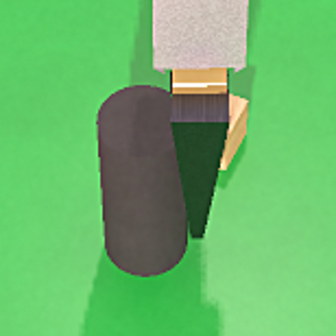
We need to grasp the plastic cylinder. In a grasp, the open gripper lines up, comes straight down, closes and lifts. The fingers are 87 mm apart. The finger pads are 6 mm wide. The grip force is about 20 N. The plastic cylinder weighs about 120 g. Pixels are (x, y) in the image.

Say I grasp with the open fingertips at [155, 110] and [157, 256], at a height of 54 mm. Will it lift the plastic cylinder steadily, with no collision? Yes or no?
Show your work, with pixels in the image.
Way in: clear.
The fingers overlap it by 46 mm from their tips.
Width at the pads: 41 mm
Once gripped, the pads press on it head-on.
Weight: about 120 g
Center of mass: [144, 184], 6 mm horizontally from the middle of where it's gripped
The pads can hold that.
Answer: Yes
